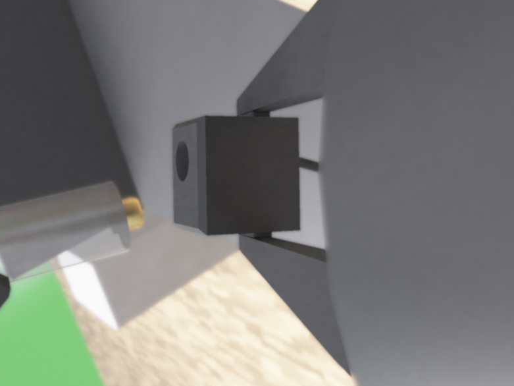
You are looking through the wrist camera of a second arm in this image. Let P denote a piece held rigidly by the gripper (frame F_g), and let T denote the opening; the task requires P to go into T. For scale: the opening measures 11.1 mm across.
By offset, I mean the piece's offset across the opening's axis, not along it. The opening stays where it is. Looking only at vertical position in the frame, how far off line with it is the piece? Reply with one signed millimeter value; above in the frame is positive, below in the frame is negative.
-14.7 mm
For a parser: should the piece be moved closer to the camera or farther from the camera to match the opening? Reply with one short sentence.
It should be moved closer to the camera.
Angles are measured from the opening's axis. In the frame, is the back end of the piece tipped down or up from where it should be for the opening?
down
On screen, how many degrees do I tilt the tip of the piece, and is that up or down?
12°, down
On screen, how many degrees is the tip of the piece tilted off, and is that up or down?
12°, up
